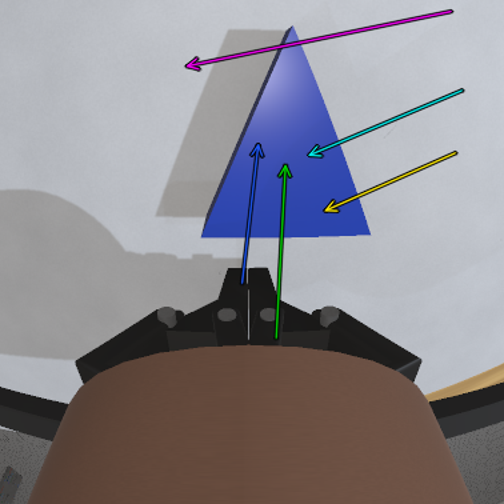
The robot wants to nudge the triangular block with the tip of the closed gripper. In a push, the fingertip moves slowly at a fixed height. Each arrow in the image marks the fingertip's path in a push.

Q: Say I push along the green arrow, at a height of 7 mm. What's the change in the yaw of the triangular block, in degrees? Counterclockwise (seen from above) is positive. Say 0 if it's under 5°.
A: 0
